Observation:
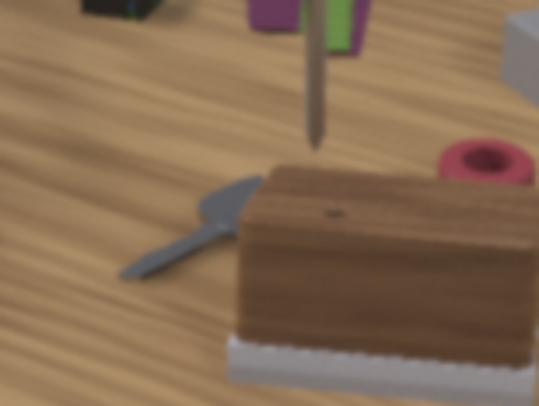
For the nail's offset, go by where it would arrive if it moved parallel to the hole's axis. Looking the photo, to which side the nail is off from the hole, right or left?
Left
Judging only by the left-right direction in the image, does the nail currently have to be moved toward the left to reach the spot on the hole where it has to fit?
No
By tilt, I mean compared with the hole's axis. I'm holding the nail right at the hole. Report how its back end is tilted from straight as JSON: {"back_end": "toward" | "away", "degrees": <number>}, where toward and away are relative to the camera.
{"back_end": "toward", "degrees": 34}
